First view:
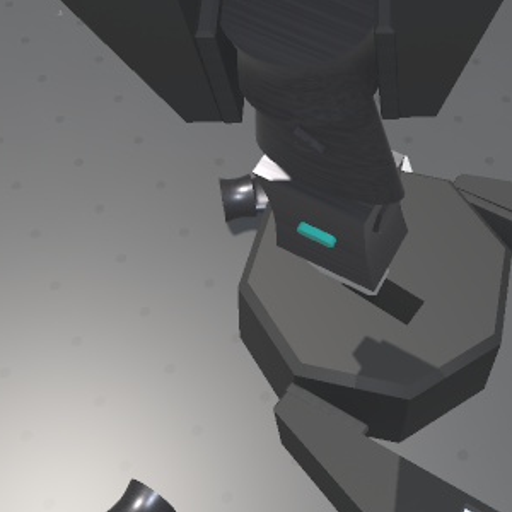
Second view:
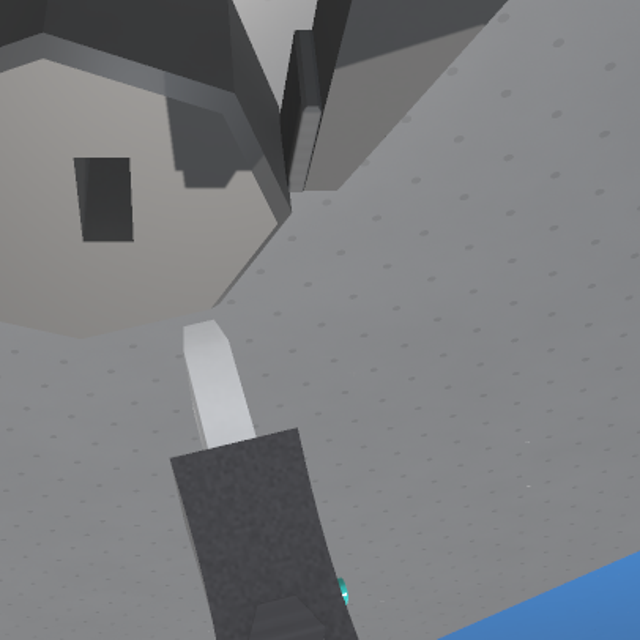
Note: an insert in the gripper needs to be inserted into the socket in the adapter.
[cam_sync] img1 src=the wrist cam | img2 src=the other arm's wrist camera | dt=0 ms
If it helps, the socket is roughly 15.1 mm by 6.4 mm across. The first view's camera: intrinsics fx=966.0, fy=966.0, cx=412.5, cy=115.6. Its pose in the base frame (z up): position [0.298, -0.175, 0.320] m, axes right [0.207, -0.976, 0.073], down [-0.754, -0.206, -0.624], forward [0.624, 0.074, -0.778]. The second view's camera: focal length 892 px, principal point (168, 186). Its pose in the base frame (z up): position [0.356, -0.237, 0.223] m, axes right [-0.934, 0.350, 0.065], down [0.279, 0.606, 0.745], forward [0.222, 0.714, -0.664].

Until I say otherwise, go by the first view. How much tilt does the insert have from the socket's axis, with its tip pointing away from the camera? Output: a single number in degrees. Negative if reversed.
10

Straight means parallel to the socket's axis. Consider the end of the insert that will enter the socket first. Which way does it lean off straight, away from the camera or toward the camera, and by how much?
Away from the camera, 10°

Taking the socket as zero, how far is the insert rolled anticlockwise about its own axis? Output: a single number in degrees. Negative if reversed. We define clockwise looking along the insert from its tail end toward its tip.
6

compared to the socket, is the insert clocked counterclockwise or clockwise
counterclockwise

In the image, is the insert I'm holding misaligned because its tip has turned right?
Yes

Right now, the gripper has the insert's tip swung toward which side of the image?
Right

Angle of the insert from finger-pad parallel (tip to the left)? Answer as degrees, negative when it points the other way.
0

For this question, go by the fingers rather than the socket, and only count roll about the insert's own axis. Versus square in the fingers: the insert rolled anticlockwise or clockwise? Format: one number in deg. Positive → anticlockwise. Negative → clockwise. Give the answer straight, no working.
-28

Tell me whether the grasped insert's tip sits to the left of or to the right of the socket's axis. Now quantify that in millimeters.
left, 6.5 mm

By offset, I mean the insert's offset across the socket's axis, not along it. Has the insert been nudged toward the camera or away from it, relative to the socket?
Toward it

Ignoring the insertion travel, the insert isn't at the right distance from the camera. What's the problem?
It's too close to the camera.
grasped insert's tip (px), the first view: (349, 275)
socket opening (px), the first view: (383, 292)
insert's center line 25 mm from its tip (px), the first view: (337, 209)
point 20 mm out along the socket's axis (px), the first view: (393, 233)
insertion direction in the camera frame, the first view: [-0.11, 0.66, 0.74]
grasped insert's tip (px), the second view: (201, 346)
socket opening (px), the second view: (105, 202)
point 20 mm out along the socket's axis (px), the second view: (95, 347)
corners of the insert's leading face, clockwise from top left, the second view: (183, 326), (214, 319), (218, 364), (190, 371)
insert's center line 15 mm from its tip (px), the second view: (237, 481)
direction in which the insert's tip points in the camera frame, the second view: [-0.20, -0.74, 0.64]
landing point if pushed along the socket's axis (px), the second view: (197, 211)
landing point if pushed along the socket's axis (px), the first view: (342, 330)
